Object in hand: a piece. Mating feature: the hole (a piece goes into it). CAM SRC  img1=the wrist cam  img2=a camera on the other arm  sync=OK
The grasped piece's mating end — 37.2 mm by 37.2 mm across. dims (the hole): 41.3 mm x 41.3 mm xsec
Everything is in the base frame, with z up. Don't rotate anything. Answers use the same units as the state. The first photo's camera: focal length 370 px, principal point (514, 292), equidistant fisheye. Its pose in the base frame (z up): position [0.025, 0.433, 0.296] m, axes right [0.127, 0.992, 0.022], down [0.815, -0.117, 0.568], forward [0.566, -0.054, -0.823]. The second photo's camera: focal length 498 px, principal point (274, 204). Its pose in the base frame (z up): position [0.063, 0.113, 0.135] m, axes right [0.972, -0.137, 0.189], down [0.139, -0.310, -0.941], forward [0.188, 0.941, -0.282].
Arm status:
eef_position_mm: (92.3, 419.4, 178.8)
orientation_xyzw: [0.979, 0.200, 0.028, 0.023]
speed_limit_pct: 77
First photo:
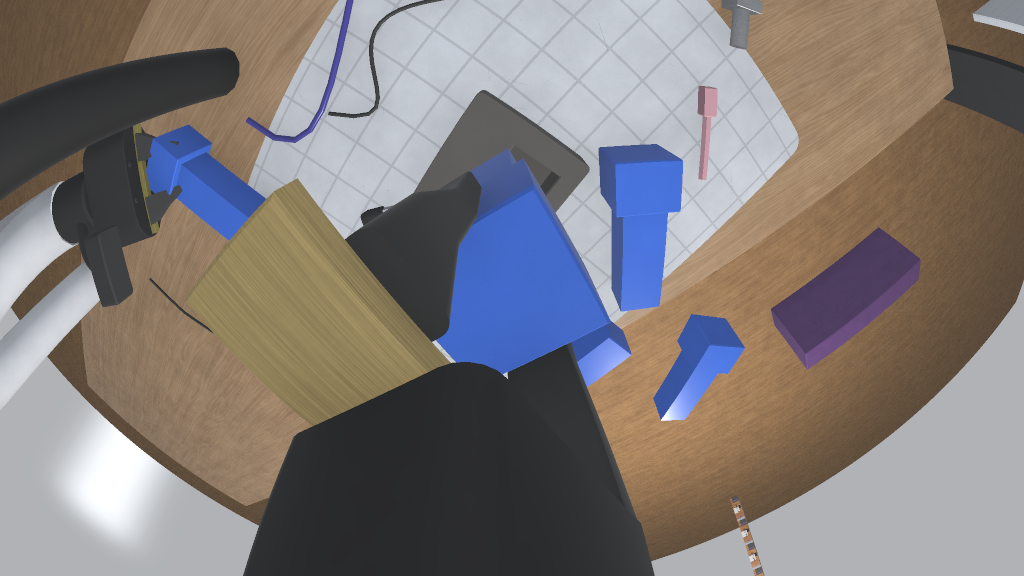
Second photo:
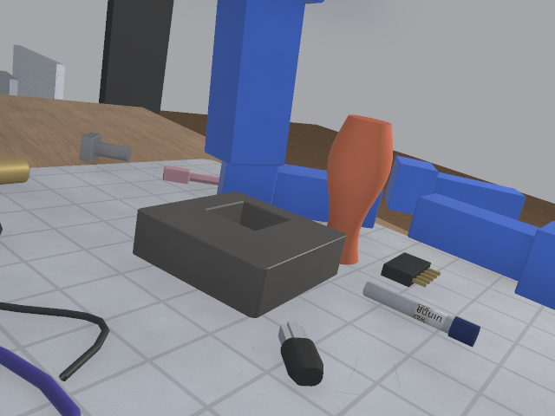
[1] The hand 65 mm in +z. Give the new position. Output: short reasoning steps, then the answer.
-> Now at (92.3, 419.4, 178.8)
Move by (0.0, 0.0, 65.0)
x: 92.3 + 0.0 = 92.3
y: 419.4 + 0.0 = 419.4
z: 178.8 + 65.0 = 243.8
Final answer: (92.3, 419.4, 243.8)

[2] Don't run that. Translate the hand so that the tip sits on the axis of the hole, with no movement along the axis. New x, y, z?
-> (104.3, 434.3, 178.8)
